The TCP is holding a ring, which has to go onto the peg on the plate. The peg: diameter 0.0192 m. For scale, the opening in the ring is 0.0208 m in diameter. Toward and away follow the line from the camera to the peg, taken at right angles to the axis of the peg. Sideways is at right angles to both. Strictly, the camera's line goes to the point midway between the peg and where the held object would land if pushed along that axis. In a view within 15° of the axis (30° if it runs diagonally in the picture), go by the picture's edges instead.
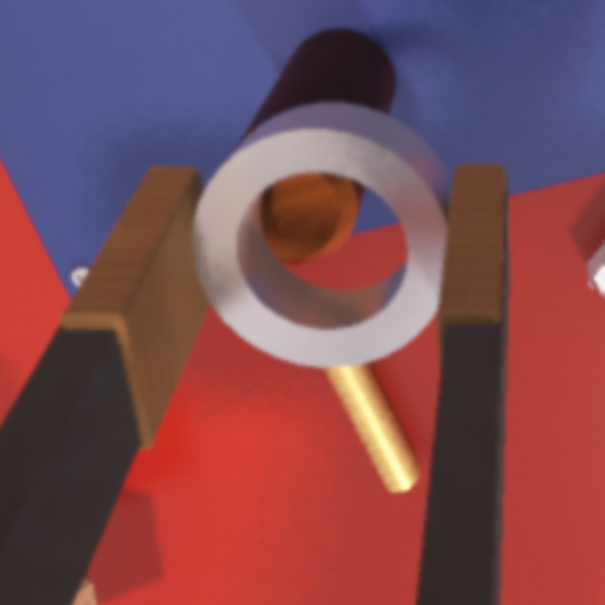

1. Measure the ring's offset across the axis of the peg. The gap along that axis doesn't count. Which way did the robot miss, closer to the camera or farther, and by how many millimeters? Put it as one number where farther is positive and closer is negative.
-4.7 mm
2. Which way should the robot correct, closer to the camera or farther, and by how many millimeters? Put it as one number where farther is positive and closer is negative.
+4.7 mm
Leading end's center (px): x=339, y=217
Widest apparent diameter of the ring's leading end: 242 px
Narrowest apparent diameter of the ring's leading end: 219 px
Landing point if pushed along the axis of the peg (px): x=345, y=199
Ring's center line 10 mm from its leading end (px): x=324, y=248
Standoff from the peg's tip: 5.2 mm
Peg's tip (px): x=283, y=210
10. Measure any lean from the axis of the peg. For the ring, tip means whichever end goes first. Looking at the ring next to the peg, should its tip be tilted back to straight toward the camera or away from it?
Its tip should be tilted back toward the camera.
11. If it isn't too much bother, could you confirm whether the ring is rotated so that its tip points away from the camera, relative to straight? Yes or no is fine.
Yes
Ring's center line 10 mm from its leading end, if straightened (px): x=326, y=255
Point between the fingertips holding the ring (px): x=333, y=225
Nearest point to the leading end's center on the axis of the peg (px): x=275, y=228
